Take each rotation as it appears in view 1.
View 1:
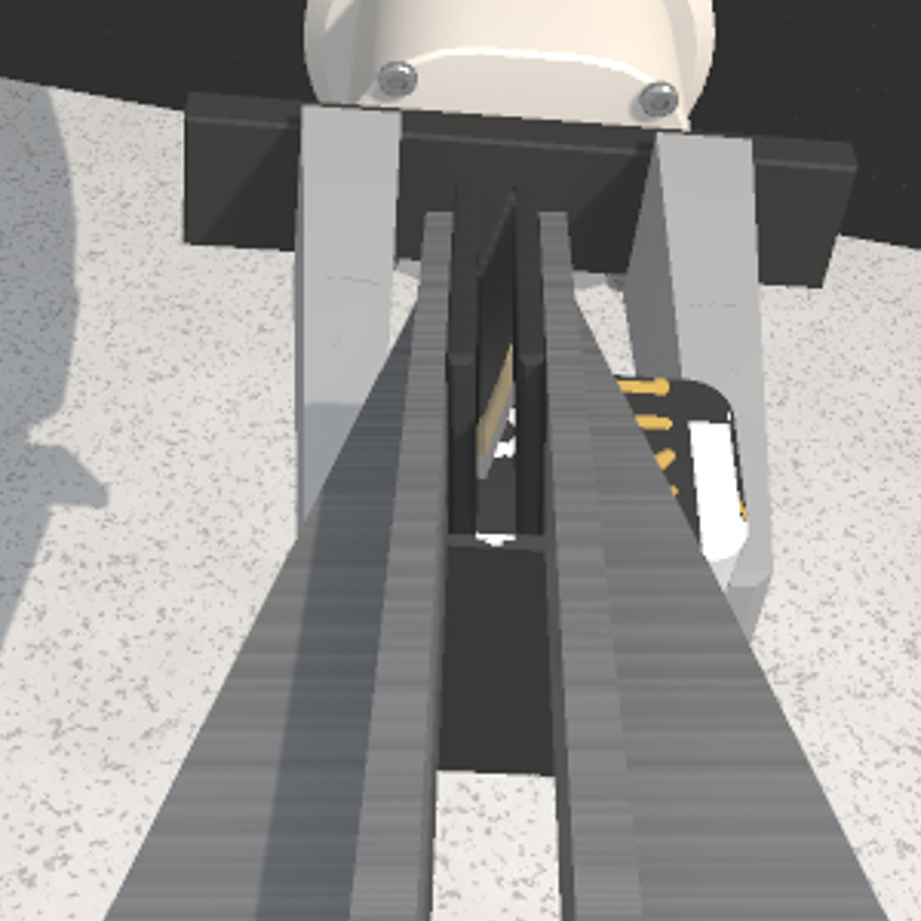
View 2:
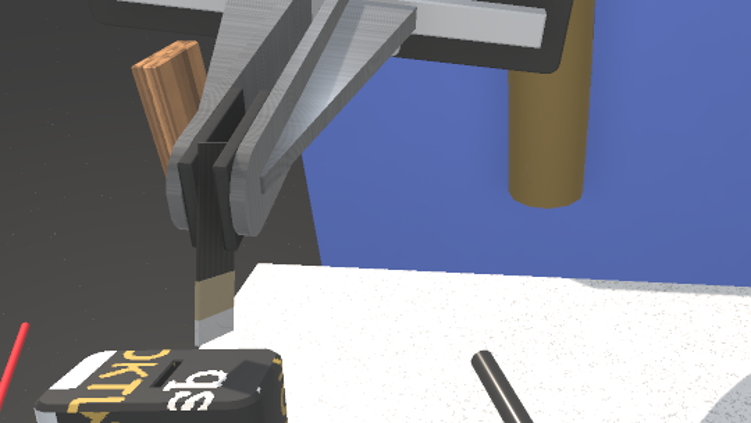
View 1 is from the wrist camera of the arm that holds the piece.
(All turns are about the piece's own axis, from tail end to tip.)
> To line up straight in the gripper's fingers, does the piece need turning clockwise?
no
